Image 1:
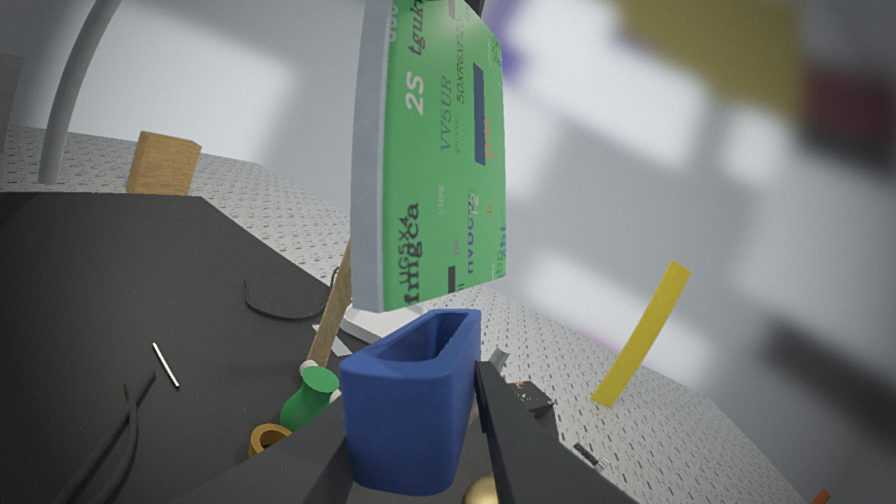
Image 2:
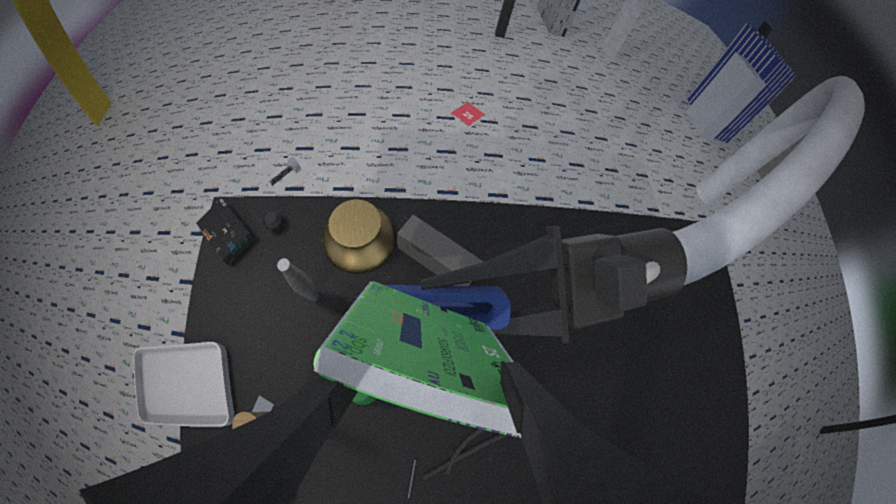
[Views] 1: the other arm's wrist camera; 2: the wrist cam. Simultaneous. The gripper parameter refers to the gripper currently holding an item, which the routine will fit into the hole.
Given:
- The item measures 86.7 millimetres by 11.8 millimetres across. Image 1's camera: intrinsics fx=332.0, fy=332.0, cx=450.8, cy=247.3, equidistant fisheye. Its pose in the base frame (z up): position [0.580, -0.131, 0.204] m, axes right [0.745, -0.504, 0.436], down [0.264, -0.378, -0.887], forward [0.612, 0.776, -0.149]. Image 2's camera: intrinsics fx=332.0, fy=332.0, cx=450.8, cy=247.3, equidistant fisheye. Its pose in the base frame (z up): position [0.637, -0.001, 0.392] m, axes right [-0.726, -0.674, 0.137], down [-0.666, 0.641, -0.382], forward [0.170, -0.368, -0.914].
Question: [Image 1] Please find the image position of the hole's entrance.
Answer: (435, 327)

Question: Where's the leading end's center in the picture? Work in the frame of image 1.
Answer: (450, 287)

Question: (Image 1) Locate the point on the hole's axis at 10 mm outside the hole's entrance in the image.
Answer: (435, 299)

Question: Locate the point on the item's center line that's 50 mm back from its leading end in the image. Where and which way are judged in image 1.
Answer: (450, 151)

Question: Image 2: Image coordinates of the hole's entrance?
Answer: (431, 312)

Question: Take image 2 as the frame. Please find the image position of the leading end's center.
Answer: (427, 311)

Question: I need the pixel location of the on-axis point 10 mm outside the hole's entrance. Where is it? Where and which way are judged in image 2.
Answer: (430, 316)

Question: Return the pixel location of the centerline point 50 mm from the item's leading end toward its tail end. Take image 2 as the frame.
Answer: (430, 335)

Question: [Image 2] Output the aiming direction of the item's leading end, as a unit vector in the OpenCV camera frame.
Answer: [-0.10, -0.07, 0.99]

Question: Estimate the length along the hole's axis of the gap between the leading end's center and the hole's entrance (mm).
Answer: 14.3 mm

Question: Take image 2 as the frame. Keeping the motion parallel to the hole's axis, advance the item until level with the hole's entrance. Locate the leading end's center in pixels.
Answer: (428, 305)

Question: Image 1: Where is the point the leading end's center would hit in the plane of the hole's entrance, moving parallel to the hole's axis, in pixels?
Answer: (450, 326)

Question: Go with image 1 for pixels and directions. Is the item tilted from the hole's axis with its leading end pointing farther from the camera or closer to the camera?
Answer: farther

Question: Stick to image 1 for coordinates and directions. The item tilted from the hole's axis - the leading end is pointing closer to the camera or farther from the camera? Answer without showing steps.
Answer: farther

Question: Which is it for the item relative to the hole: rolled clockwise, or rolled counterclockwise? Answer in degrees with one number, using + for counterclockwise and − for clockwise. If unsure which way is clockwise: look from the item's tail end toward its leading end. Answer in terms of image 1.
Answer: -22

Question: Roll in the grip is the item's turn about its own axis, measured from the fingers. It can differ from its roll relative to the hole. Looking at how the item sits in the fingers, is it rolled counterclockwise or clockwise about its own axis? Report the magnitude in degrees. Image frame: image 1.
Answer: clockwise, 22°

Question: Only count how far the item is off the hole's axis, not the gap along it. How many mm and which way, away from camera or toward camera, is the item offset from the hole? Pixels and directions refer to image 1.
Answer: 1.2 mm away from the camera.

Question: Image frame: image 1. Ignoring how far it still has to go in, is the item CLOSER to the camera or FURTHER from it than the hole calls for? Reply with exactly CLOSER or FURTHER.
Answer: FURTHER
